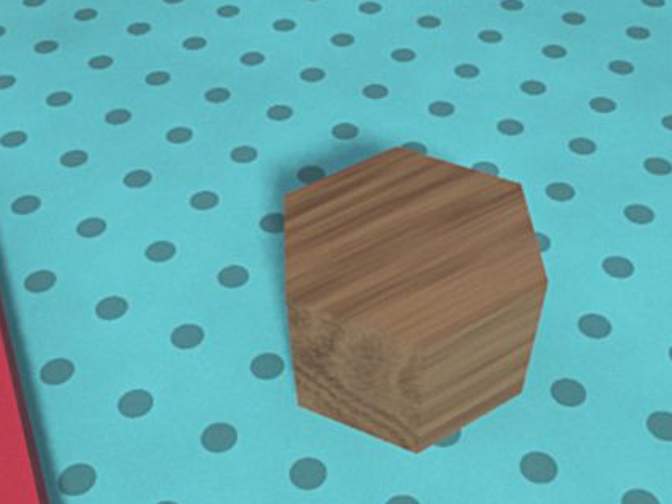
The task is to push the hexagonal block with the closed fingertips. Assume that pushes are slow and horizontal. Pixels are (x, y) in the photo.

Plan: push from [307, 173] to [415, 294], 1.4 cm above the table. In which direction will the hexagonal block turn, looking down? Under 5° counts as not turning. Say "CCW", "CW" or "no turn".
CW
